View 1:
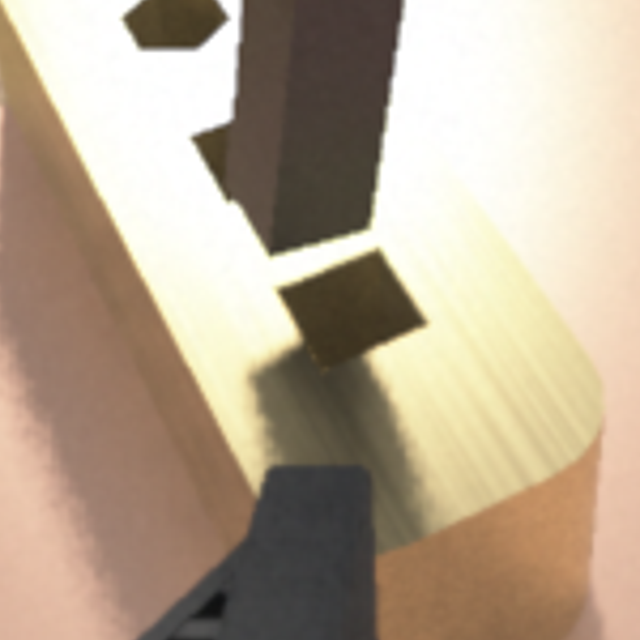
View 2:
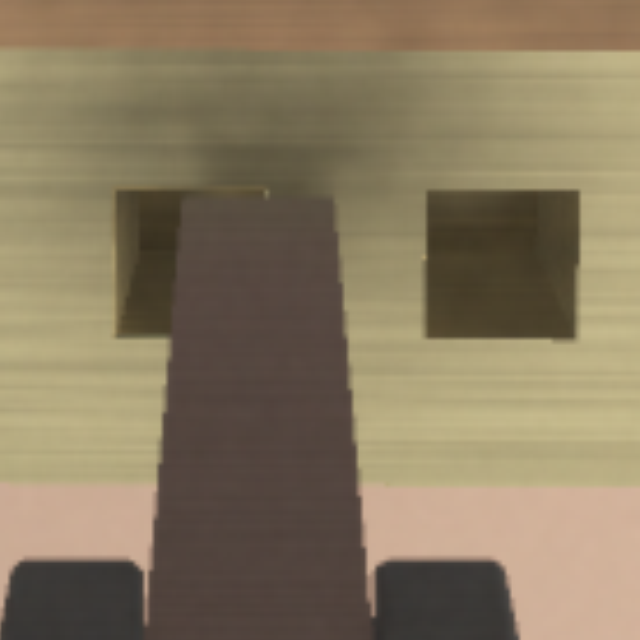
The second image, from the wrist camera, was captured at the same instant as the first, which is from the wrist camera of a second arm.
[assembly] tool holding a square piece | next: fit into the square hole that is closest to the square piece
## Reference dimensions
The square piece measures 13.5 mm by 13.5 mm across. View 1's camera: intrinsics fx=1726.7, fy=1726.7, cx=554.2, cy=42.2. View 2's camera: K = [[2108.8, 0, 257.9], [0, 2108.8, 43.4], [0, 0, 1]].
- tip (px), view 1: [297, 210]
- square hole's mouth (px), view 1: [351, 305]
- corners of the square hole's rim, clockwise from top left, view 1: [275, 287], [377, 245], [428, 323], [322, 369]
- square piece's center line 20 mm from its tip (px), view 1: [312, 83]
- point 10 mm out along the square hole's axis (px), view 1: [347, 254]
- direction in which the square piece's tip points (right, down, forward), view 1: [-0.17, 0.78, 0.60]
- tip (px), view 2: [258, 266]
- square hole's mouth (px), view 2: [189, 264]
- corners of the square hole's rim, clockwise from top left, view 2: [114, 191], [263, 191], [263, 336], [115, 335]
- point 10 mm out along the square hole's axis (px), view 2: [184, 291]
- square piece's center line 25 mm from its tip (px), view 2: [258, 400]
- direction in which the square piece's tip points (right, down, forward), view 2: [0.00, -0.32, 0.95]
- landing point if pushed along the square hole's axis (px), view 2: [260, 231]
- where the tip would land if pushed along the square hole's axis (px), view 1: [305, 277]
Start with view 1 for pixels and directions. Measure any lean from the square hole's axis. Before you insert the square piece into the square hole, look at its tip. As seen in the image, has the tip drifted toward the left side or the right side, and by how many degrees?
The left side, 9 degrees
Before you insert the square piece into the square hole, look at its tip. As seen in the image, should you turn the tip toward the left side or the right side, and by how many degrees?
The right side, 9 degrees
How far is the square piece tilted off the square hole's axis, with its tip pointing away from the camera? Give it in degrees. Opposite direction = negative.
-4
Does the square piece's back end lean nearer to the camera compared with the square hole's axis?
no
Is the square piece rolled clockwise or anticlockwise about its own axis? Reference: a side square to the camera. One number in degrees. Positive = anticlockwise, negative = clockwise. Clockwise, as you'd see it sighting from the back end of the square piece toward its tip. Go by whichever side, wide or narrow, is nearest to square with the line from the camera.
28
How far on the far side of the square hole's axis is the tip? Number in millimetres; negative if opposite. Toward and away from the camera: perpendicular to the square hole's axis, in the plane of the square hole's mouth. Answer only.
5.3
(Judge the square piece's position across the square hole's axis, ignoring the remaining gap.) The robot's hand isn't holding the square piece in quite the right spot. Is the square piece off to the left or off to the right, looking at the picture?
It's off to the left.
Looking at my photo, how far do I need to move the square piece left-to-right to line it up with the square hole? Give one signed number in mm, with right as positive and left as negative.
+5.4 mm
